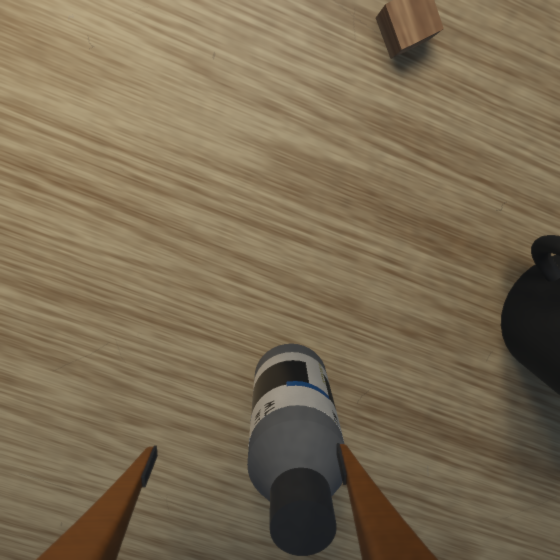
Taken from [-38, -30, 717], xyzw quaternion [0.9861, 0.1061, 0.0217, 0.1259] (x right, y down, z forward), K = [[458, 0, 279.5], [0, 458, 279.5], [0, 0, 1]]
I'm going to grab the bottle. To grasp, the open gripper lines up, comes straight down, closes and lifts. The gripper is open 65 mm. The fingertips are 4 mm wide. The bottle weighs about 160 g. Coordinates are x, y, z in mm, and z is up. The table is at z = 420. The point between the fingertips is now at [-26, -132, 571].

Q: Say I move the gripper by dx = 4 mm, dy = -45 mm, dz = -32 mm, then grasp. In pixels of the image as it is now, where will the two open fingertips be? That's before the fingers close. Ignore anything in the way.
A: [169, 494] and [312, 492]

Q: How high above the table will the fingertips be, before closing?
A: 119 mm

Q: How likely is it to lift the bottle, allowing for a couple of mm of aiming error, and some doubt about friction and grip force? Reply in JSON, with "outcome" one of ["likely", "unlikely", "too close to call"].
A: {"outcome": "unlikely"}

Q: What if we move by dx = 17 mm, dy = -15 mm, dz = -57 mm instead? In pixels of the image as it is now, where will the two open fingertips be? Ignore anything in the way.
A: [215, 411] and [346, 409]

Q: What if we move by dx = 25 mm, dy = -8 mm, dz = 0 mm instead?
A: [221, 481] and [395, 478]
